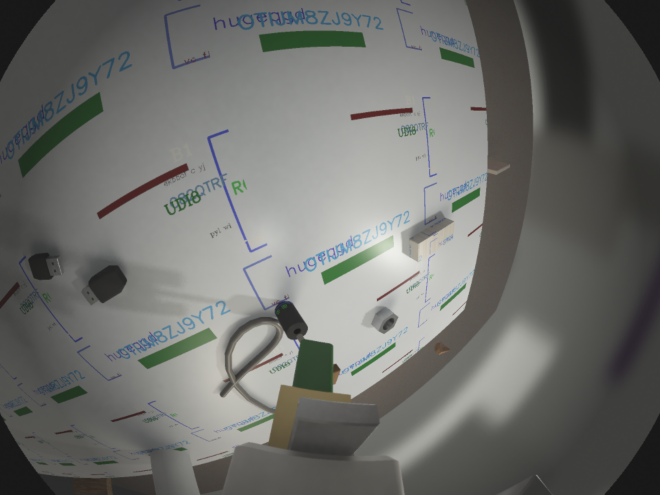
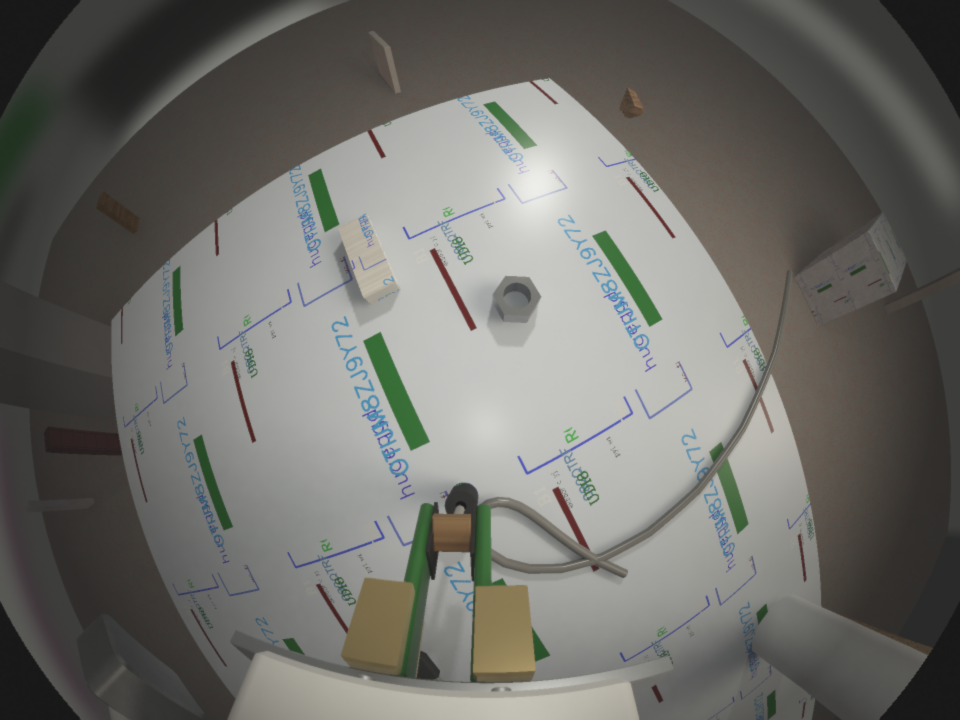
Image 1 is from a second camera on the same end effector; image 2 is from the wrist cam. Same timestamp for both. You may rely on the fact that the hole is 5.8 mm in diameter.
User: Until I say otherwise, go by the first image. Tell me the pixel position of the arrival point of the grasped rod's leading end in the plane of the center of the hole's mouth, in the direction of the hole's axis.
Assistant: (296, 331)
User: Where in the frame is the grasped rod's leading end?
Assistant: (299, 336)
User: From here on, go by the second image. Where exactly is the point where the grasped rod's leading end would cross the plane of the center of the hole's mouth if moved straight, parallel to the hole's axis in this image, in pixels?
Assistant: (460, 507)
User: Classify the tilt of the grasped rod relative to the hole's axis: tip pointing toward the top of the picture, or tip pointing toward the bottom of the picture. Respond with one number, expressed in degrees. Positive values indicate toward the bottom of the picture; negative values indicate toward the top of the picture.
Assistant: 0
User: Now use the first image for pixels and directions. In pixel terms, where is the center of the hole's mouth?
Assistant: (297, 331)
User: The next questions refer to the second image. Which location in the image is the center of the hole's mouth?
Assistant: (460, 506)
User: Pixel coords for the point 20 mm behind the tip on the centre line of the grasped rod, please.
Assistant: (456, 520)
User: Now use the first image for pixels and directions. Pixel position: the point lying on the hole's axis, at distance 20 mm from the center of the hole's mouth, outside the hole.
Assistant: (309, 350)
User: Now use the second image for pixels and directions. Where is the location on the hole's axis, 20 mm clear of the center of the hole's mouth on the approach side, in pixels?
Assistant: (457, 516)
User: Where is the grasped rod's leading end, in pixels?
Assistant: (459, 509)
